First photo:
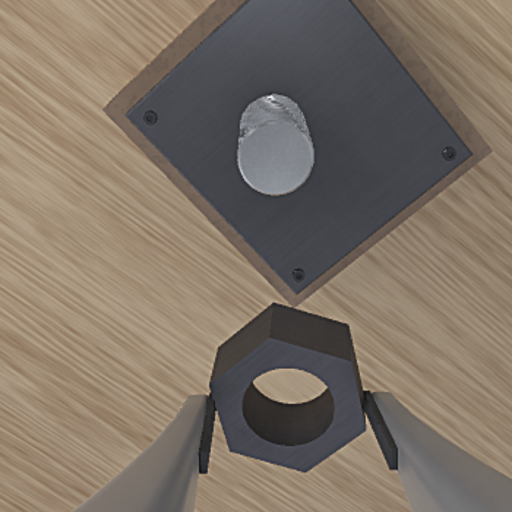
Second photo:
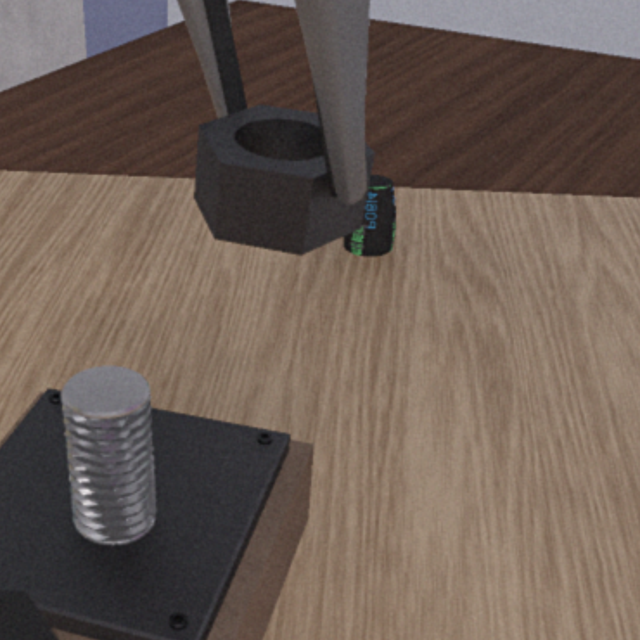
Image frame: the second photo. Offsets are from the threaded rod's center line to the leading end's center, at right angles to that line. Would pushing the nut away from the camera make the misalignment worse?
Yes
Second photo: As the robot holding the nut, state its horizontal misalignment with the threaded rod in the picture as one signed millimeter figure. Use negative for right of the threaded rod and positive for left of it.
-37 mm
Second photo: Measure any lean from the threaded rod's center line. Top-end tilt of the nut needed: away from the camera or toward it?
The top end needs tilting 3° away from the camera.
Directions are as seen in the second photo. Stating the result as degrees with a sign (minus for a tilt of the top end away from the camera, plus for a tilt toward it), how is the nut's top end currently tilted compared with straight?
+3°
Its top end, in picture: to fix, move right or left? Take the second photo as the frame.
left
